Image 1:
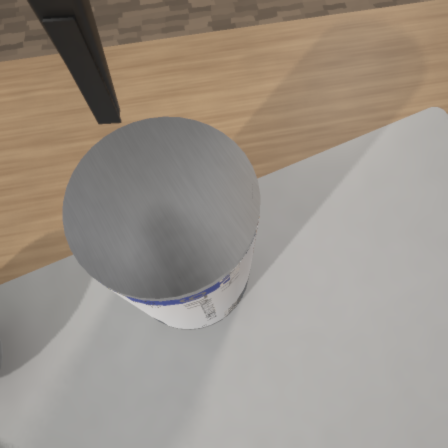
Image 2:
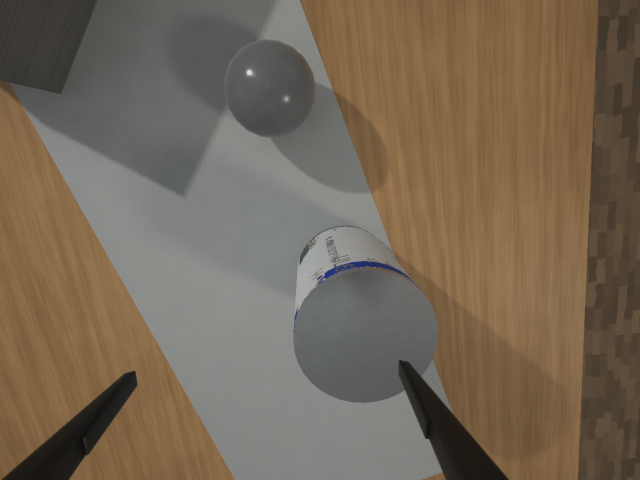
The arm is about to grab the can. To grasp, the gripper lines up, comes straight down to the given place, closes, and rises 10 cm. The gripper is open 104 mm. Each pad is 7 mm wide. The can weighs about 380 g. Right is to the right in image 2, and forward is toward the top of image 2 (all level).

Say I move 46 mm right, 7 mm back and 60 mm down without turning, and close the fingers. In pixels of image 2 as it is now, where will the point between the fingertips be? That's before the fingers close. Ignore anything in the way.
[360, 320]

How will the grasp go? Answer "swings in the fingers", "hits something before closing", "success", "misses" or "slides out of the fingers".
success

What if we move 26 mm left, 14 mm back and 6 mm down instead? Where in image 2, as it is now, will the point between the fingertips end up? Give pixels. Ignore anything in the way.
[209, 393]

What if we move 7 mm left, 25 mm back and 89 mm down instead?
[272, 327]
